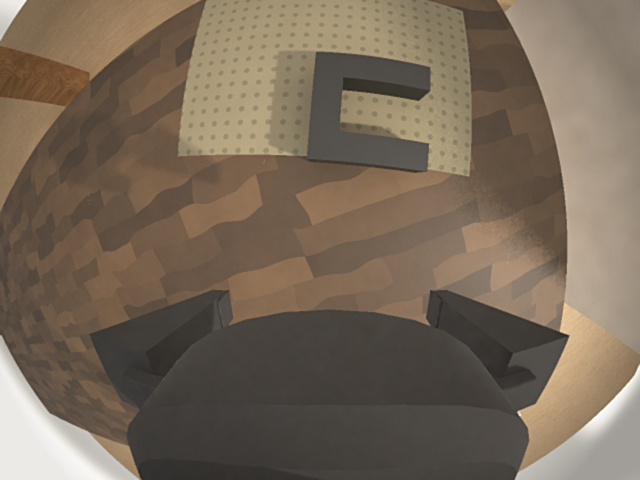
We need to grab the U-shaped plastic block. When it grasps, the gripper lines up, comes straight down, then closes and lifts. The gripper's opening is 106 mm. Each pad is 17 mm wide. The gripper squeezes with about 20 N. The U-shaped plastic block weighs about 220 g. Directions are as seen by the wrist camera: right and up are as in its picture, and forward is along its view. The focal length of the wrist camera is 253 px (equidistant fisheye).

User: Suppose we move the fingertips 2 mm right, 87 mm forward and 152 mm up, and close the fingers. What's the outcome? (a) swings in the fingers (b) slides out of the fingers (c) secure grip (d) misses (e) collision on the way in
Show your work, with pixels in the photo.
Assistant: Open fingertips: (270, 115) and (383, 114)
Their height above the table: 20 mm
Way in: clear.
The fingers overlap it by 14 mm from their tips.
Width at the pads: 27 mm
Once gripped, the pads press on it head-on.
Weight: about 220 g
Center of mass: (361, 110), 34 mm horizontally from the middle of where it's gripped
The pads can hold that.
Answer: c
